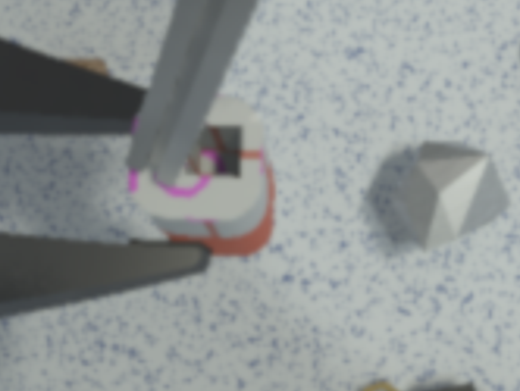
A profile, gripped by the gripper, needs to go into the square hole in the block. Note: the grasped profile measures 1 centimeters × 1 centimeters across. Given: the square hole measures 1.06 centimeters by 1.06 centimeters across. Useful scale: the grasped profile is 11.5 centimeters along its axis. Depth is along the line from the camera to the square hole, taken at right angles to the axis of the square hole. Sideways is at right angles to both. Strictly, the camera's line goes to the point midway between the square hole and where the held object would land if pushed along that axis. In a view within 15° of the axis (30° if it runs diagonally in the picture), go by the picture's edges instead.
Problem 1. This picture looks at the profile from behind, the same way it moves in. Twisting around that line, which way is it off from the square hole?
Clockwise.
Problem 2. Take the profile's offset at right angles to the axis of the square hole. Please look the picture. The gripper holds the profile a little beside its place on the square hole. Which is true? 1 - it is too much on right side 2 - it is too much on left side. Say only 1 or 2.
2
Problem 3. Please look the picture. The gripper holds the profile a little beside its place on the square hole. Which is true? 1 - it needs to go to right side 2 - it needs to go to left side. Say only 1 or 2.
1
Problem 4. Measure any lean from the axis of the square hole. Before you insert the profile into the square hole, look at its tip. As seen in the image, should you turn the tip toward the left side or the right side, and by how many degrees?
The right side, 20 degrees
